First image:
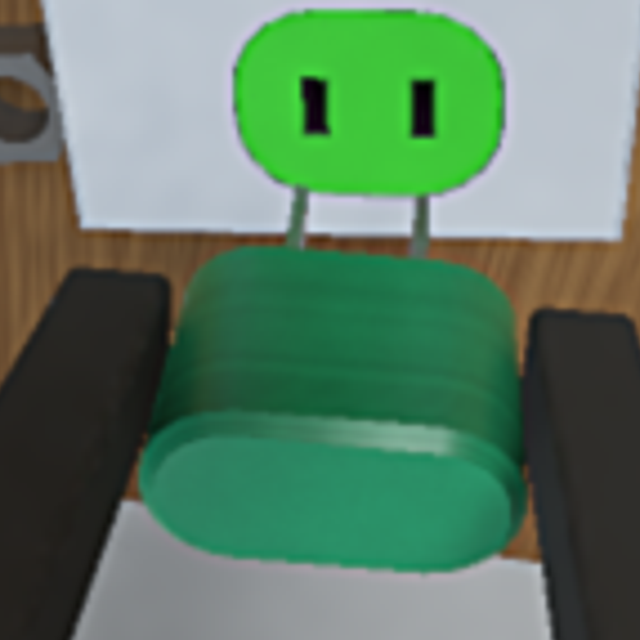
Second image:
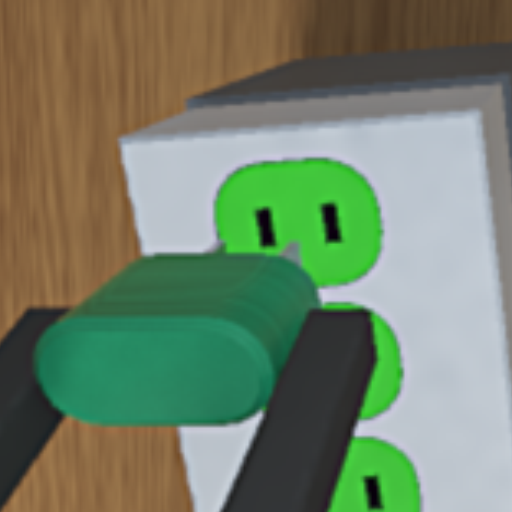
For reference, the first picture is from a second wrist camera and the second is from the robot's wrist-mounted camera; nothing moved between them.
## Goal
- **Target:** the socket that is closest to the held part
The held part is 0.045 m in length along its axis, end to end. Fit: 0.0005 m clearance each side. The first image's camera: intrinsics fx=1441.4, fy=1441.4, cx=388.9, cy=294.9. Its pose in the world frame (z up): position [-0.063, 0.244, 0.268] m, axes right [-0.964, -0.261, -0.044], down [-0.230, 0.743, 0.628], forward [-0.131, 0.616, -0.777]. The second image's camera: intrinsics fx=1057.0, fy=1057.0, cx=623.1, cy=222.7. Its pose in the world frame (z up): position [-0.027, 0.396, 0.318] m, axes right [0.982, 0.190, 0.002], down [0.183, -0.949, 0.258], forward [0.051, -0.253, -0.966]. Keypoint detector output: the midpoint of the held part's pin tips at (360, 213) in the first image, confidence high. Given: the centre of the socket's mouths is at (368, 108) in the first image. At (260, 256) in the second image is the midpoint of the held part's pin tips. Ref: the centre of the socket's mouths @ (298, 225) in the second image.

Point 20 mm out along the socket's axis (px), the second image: (264, 255)
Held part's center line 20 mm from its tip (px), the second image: (218, 302)
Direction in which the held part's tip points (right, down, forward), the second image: [0.00, -0.32, 0.95]
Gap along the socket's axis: 21.2 mm
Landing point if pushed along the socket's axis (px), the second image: (296, 225)
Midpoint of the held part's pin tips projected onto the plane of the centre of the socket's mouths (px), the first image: (371, 108)
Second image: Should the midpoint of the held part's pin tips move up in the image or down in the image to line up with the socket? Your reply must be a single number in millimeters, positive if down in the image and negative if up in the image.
0.1
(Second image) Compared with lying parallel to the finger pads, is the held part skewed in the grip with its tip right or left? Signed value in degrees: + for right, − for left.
0
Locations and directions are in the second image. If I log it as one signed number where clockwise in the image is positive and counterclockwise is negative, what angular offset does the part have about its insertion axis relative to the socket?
5°
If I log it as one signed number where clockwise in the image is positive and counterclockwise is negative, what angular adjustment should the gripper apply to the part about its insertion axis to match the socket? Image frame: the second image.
-5°
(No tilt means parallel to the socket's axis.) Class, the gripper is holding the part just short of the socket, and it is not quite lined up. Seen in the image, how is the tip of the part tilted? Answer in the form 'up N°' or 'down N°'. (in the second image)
up 4°
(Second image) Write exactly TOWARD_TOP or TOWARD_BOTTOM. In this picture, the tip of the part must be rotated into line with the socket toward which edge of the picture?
TOWARD_BOTTOM
